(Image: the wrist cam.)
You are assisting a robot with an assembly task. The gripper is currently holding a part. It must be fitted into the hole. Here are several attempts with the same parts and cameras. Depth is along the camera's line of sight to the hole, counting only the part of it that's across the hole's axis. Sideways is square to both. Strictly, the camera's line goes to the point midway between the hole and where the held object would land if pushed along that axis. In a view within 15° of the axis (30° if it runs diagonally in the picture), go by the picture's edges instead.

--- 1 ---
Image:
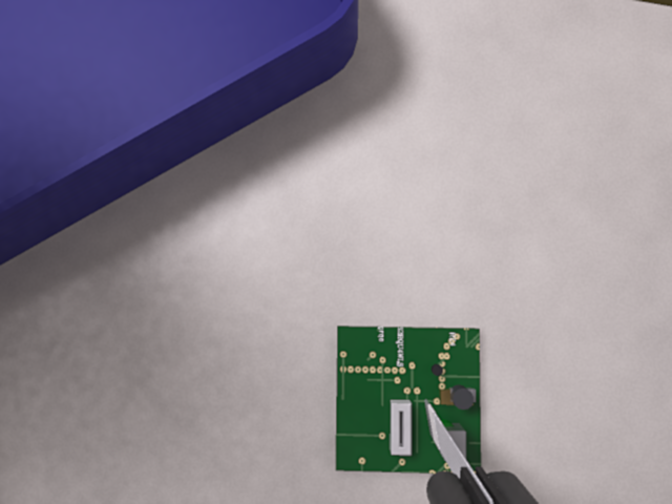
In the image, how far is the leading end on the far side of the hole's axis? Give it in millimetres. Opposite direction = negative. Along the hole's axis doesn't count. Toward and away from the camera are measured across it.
-3
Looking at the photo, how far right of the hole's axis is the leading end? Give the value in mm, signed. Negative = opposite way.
9
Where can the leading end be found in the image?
[428, 416]
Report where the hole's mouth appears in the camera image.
[401, 429]

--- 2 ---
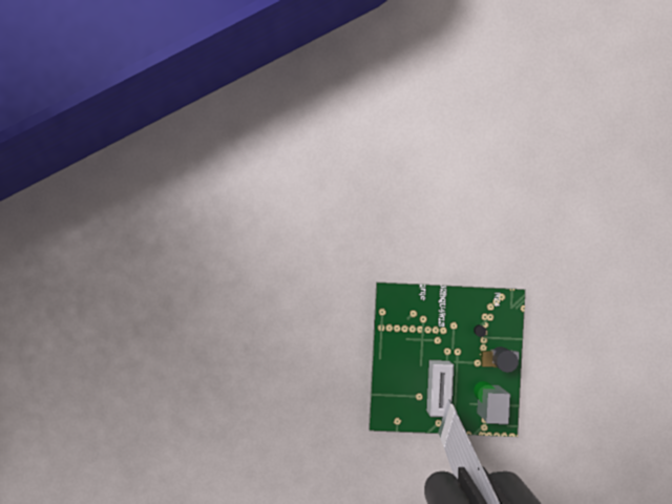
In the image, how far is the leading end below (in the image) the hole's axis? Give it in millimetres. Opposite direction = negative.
5
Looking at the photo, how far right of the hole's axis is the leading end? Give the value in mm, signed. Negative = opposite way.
-1
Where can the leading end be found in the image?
[444, 416]
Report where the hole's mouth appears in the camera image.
[442, 390]

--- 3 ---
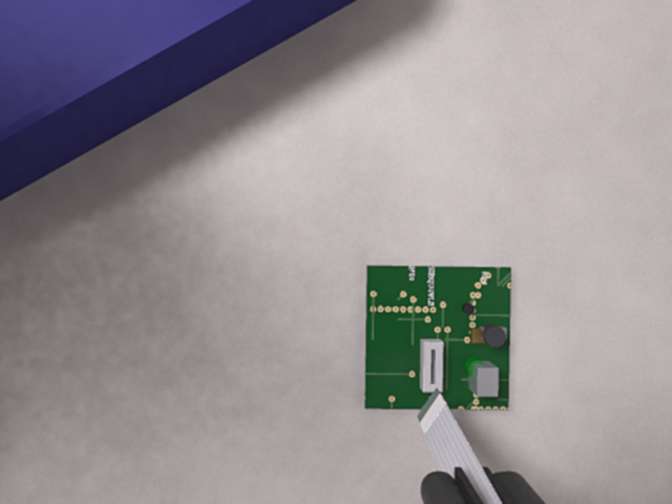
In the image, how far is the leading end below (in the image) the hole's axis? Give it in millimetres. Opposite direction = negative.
7
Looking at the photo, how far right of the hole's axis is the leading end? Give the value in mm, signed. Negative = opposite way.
-4
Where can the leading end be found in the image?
[427, 402]
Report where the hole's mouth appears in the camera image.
[433, 367]

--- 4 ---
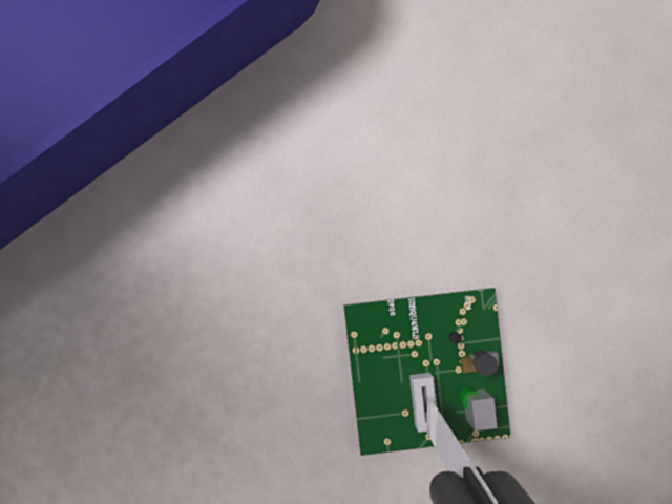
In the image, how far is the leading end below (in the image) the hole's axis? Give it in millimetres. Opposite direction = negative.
2
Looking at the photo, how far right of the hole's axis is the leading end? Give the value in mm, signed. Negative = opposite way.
0
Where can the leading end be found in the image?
[428, 413]
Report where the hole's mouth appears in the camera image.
[426, 405]

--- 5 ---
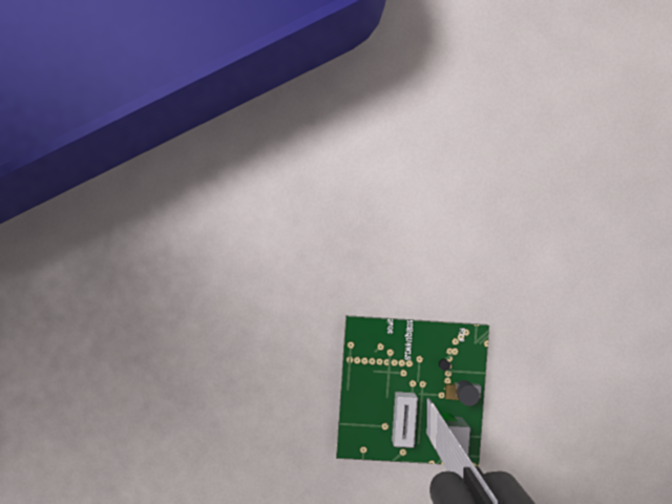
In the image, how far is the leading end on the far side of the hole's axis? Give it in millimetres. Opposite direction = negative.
-3
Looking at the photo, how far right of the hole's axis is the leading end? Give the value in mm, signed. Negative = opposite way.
7
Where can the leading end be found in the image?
[428, 416]
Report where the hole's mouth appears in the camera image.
[405, 422]
